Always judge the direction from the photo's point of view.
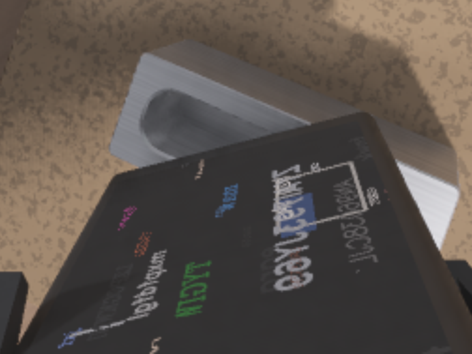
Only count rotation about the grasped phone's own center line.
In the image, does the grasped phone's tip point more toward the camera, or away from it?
away

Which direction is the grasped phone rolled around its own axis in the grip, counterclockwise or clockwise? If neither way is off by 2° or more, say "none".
counterclockwise
